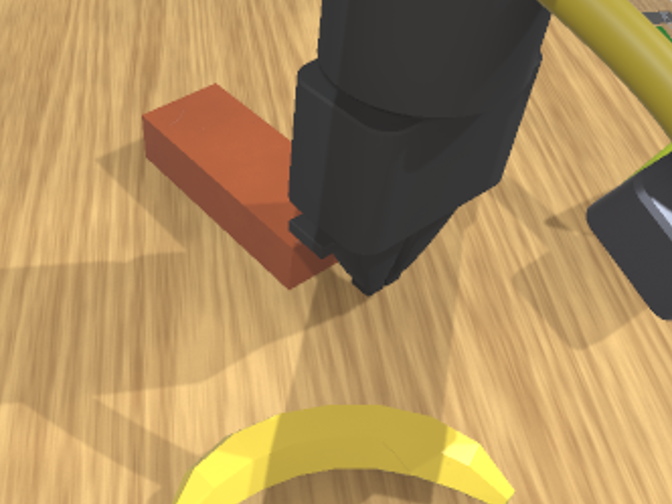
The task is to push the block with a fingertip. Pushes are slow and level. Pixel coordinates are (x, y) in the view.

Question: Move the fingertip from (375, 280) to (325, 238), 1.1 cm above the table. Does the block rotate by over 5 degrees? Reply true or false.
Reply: false
